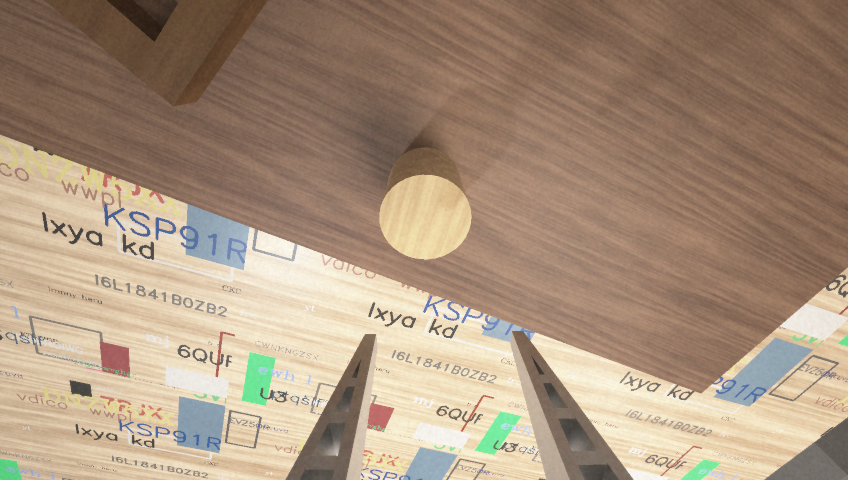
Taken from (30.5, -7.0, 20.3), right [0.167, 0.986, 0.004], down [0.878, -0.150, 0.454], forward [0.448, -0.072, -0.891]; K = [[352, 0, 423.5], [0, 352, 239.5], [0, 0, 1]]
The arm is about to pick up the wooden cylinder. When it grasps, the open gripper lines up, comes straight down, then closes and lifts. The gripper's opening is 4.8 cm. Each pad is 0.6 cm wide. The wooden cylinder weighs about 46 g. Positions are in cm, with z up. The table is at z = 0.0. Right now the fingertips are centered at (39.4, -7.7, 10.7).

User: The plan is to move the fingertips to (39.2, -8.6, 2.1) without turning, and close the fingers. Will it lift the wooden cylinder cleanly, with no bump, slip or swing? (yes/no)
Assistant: no

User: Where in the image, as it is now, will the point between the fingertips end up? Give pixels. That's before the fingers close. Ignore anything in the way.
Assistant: (420, 232)

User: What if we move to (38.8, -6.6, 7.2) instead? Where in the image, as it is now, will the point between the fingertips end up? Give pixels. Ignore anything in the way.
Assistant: (462, 268)

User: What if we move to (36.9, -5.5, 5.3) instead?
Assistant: (477, 209)

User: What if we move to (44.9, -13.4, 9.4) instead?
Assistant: (338, 422)
